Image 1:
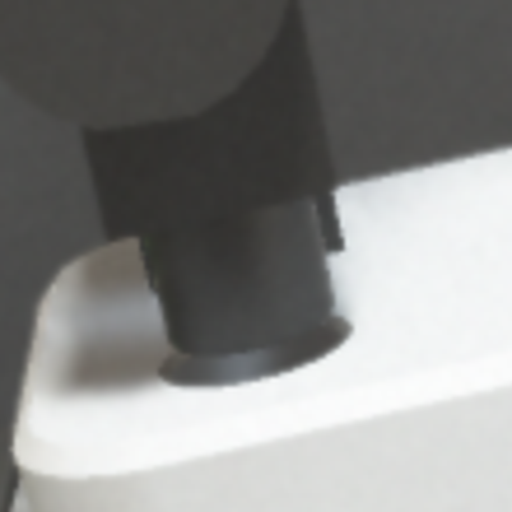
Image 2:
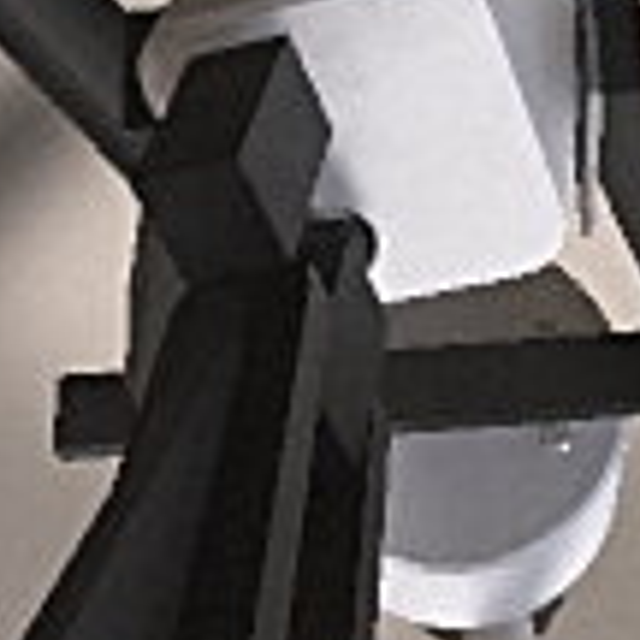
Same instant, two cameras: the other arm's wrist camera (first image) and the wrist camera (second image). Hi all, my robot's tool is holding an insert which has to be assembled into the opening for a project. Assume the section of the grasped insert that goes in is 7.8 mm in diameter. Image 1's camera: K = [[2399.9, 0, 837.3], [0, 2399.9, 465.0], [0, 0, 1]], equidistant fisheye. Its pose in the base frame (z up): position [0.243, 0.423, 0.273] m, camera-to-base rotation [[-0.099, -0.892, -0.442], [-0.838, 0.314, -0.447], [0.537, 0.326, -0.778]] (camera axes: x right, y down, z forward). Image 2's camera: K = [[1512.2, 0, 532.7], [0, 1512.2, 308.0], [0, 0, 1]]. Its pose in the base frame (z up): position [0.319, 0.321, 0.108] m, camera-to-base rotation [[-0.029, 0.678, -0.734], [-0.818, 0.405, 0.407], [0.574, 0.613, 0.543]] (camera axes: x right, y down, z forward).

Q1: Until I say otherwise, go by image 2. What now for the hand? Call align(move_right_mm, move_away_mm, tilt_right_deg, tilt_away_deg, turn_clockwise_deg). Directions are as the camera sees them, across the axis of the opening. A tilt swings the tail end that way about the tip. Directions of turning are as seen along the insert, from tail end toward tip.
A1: align(-0.1, 0.1, 0, 0, 0)
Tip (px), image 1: (252, 325)
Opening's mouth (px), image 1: (255, 349)
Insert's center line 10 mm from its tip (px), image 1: (205, 111)
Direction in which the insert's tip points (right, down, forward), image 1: [0.14, 0.91, 0.39]
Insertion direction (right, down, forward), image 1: [0.14, 0.91, 0.39]
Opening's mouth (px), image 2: (335, 241)
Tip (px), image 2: (334, 248)
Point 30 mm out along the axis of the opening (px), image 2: (272, 455)
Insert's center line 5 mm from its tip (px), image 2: (325, 279)
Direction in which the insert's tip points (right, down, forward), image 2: [0.07, -0.64, 0.77]
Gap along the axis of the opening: 1.1 mm
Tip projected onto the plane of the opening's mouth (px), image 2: (336, 241)
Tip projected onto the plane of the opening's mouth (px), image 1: (258, 348)
